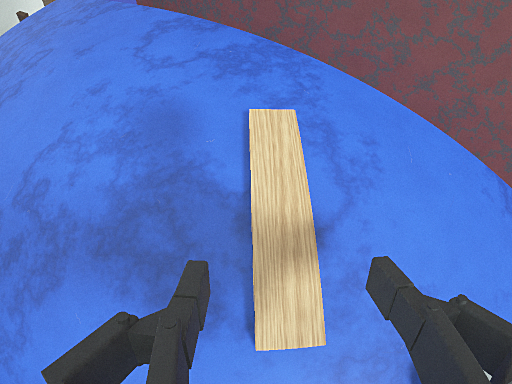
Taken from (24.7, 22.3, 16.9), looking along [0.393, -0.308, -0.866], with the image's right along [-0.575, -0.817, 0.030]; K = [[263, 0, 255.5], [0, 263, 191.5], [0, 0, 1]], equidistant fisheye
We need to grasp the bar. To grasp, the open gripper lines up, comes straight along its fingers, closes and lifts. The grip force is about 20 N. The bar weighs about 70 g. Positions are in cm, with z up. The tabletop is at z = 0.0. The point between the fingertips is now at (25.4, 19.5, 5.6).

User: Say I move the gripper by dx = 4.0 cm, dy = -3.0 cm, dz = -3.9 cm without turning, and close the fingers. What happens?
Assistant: It's held firmly, and lifts cleanly.

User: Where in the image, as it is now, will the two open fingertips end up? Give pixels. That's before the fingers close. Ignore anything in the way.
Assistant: (225, 212) and (335, 212)

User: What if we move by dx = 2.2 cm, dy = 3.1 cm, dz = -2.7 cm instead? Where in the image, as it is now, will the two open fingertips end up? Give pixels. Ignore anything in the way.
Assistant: (149, 282) and (281, 287)

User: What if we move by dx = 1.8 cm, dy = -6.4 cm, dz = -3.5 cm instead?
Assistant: (289, 209) and (389, 208)

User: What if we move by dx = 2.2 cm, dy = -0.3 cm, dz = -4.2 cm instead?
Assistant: (204, 258) and (321, 258)

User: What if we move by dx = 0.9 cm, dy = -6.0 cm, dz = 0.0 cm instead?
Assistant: (303, 195) and (420, 196)

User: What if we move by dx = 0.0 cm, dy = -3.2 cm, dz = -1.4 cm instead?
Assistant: (268, 248) and (394, 243)

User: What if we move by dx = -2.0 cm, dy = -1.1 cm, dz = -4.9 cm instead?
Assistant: (254, 311) and (366, 303)

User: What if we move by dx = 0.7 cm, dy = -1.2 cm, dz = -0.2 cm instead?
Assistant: (224, 253) and (373, 249)
